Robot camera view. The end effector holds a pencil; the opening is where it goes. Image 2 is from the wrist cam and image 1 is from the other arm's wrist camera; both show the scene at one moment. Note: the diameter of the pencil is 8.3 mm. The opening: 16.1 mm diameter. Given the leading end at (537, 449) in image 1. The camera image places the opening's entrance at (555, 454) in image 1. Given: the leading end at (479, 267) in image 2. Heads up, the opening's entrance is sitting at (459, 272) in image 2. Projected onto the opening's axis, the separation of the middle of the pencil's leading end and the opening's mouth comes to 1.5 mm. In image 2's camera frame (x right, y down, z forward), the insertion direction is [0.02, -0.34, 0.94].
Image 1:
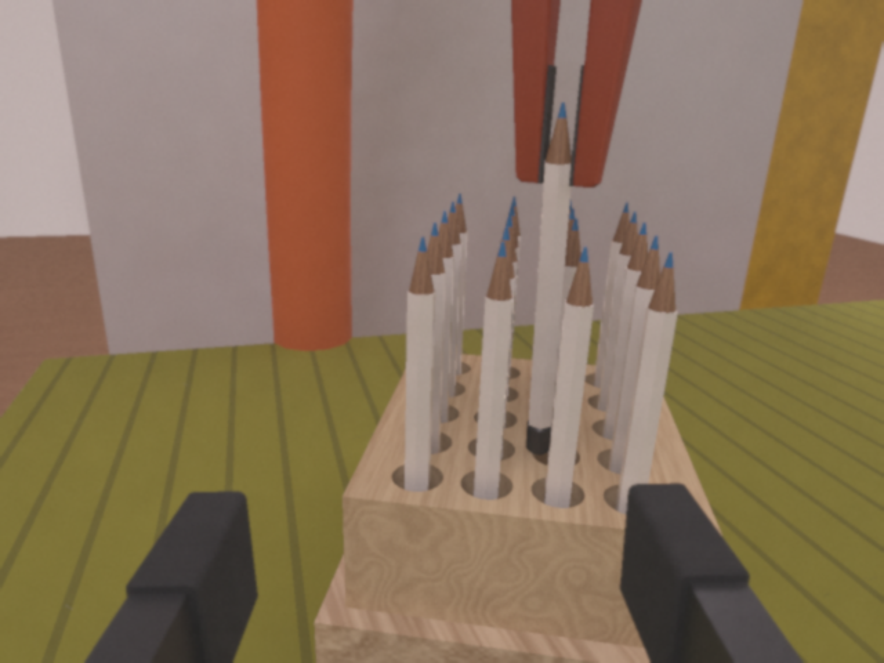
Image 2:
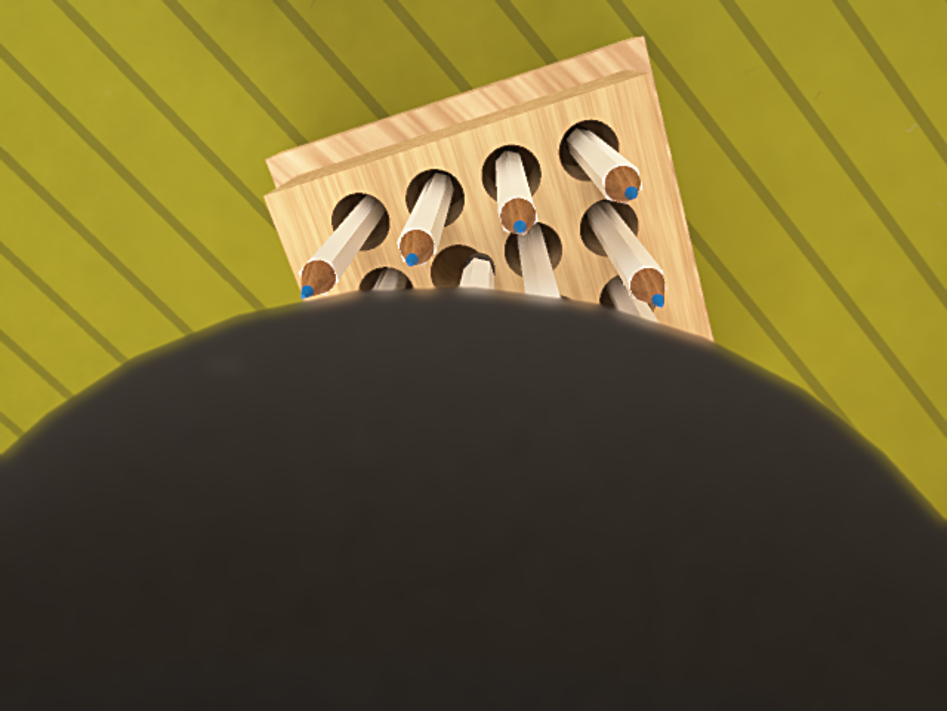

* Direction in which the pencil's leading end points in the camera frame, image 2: [0.02, -0.24, 0.97]
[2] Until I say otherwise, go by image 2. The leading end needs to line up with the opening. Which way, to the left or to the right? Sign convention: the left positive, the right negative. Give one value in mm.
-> 5.7
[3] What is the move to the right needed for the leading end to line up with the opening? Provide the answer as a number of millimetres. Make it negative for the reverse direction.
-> -5.7
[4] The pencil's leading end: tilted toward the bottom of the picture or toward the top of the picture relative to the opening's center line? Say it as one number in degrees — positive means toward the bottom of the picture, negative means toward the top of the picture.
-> 6
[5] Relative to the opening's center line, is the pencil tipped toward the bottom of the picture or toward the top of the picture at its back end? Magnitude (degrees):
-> 6 degrees up
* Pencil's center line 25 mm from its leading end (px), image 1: (542, 384)
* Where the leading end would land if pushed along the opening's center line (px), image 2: (479, 266)
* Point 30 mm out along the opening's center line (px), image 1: (564, 372)
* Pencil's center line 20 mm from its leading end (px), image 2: (478, 278)
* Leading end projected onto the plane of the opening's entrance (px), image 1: (537, 453)
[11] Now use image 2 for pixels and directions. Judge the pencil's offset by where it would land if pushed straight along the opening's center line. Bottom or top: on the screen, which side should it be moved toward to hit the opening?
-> bottom
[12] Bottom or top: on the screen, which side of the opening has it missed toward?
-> top
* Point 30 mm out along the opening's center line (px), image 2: (454, 303)
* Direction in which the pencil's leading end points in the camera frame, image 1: [0.01, 0.90, 0.43]
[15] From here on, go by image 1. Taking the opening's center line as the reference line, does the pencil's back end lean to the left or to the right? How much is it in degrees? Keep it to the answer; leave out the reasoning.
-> 1 degree left
